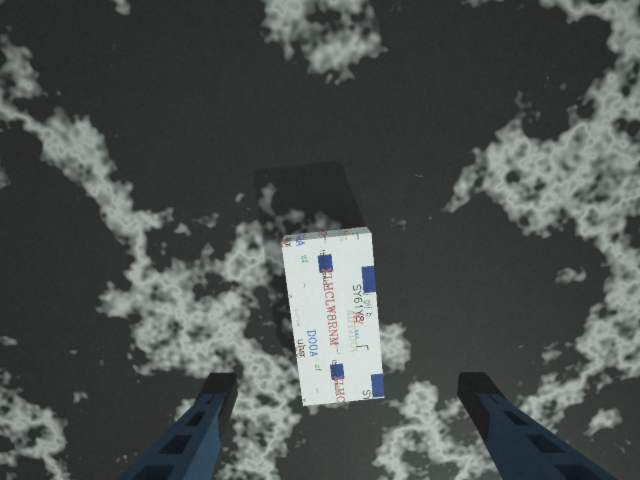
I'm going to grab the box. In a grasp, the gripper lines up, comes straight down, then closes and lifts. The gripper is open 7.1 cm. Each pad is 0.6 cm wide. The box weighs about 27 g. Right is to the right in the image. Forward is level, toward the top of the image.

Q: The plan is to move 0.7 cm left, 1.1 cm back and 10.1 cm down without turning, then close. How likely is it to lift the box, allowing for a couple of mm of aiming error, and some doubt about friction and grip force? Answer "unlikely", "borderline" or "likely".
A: likely

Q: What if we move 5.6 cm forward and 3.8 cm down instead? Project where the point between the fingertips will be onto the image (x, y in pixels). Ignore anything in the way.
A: [342, 198]

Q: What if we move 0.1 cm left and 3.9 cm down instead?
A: [338, 329]

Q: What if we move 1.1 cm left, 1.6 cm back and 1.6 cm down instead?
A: [313, 396]

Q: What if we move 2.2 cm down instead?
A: [343, 350]

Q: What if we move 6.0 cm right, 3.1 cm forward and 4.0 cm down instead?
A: [486, 259]

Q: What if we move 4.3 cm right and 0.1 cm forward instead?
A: [481, 380]

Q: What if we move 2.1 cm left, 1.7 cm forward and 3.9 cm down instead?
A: [290, 293]
